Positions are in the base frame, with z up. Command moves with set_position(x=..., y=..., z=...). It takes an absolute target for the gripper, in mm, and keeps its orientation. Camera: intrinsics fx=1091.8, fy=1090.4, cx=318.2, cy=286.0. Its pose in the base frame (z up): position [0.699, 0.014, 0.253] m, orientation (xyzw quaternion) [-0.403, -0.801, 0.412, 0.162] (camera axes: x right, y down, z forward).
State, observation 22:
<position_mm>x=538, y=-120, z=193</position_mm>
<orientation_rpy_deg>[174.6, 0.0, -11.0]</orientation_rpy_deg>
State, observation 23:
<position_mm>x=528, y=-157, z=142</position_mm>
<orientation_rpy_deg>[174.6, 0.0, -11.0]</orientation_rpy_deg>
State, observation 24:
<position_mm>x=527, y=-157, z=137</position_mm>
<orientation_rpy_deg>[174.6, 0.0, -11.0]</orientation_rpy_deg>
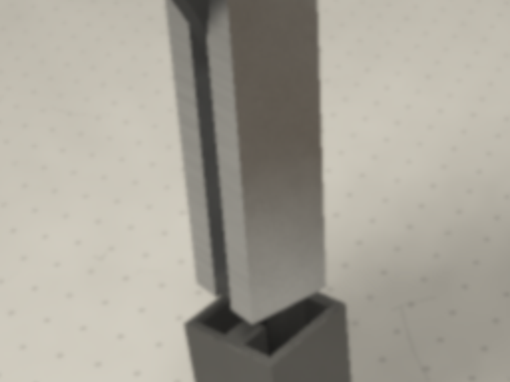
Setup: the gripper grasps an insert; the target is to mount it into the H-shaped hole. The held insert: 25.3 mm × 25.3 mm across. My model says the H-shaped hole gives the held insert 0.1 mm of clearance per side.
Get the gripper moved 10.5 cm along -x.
set_position(x=422, y=-157, z=137)

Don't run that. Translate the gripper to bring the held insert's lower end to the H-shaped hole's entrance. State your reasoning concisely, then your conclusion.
Now at x=527, y=-157, z=137
Move by x=0, y=0, z=-9
x: 527 + 0 = 527
y: -157 + 0 = -157
z: 137 - 9 = 128
So: set_position(x=527, y=-157, z=128)

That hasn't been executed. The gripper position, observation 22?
x=538, y=-120, z=193

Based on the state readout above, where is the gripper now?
x=527, y=-157, z=137
